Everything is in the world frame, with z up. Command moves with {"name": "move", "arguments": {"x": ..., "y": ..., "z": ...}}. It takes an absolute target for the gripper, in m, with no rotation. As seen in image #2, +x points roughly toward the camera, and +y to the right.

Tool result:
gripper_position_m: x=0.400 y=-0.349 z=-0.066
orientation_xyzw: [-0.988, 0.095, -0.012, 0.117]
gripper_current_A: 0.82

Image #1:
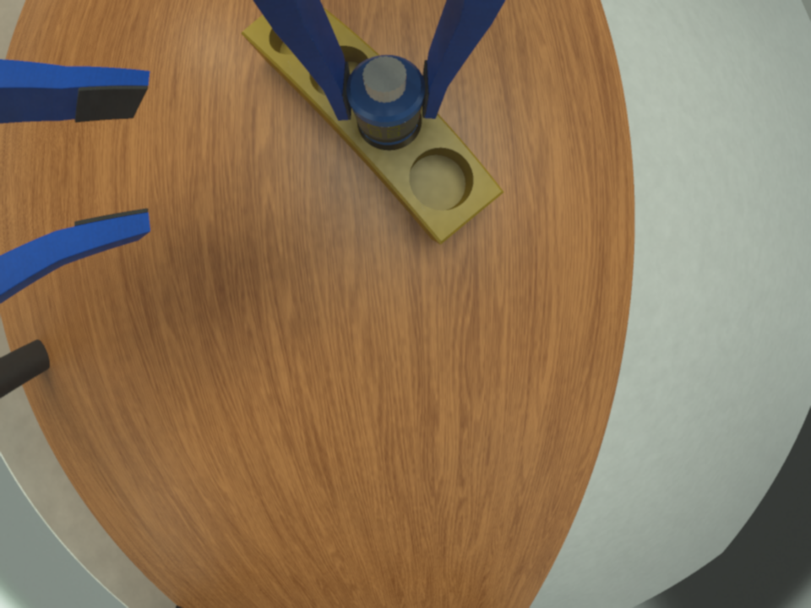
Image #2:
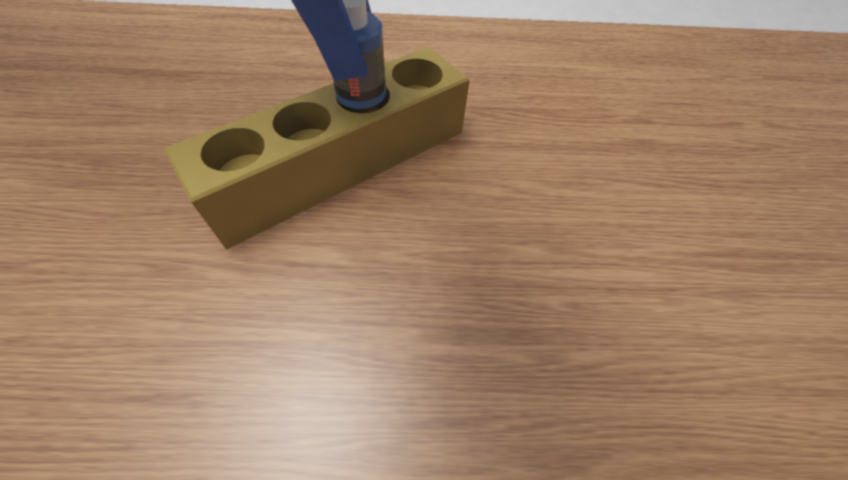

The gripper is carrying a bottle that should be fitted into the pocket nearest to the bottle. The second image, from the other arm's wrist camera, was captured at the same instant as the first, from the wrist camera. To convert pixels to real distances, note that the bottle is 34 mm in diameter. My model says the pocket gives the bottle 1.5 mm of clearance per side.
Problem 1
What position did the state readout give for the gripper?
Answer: x=0.400 y=-0.349 z=-0.066

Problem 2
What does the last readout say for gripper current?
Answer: 0.82 A

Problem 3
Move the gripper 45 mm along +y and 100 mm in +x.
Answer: {"name": "move", "arguments": {"x": 0.500, "y": -0.304, "z": -0.066}}

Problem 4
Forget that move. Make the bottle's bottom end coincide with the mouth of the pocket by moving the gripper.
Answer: {"name": "move", "arguments": {"x": 0.400, "y": -0.348, "z": -0.067}}
